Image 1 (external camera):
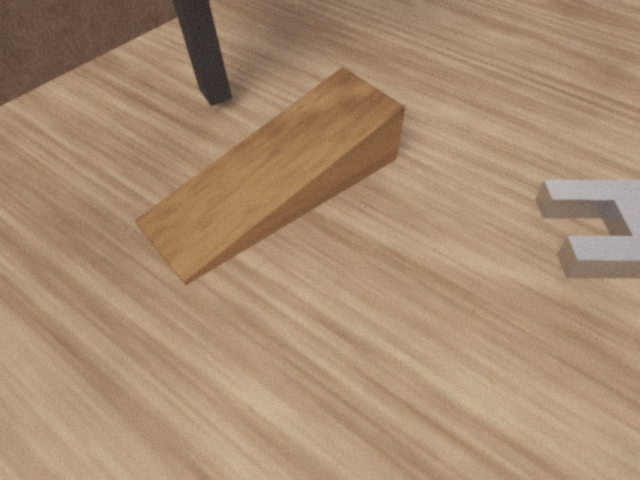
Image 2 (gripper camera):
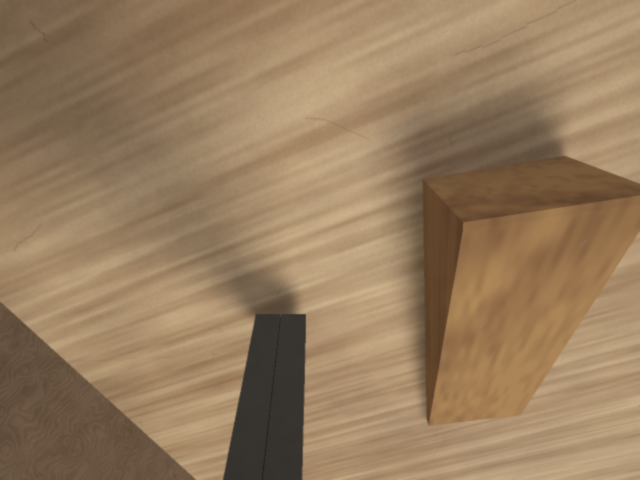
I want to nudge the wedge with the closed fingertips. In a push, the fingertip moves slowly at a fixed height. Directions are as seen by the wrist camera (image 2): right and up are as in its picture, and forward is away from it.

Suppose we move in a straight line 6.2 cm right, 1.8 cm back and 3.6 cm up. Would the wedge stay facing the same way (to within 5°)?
No.

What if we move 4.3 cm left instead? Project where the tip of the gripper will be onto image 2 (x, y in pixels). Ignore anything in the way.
[158, 325]

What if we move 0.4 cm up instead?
[281, 315]

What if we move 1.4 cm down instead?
[281, 364]

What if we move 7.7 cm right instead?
[499, 325]

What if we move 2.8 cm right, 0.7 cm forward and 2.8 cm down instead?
[360, 396]

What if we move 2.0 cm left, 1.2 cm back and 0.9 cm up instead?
[213, 306]
